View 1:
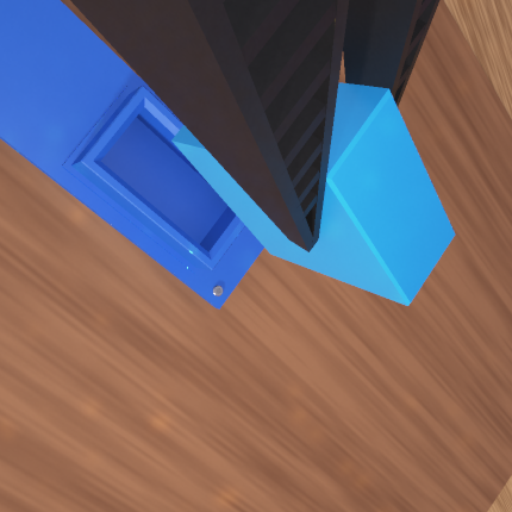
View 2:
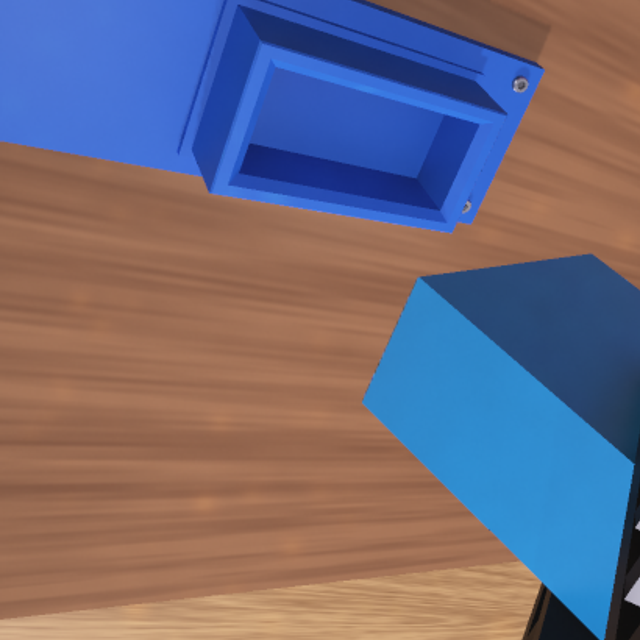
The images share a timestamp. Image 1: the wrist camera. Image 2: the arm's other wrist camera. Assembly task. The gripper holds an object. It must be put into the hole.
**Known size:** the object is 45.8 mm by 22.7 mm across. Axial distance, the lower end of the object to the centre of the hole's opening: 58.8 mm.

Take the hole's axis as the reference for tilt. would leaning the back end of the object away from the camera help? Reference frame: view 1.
no

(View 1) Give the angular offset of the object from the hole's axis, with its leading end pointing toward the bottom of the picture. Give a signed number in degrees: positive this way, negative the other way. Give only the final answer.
-15

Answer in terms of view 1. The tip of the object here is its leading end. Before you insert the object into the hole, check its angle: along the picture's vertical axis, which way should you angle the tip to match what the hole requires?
Down

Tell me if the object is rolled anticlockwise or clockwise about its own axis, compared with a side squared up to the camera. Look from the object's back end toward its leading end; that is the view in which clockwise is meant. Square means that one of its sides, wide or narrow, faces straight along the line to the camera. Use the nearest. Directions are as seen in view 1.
clockwise

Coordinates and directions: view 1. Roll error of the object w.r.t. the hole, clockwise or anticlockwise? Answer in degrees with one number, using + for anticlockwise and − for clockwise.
0
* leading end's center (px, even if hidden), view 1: (248, 170)
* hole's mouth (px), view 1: (179, 182)
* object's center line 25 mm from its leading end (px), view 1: (313, 187)
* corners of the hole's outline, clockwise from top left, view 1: (145, 106), (248, 202), (210, 252), (102, 160)
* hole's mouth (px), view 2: (370, 151)
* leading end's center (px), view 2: (487, 316)
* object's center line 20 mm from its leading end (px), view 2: (573, 390)
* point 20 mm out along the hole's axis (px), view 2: (404, 199)
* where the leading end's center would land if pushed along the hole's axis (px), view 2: (370, 149)
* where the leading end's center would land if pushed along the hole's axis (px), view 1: (180, 181)
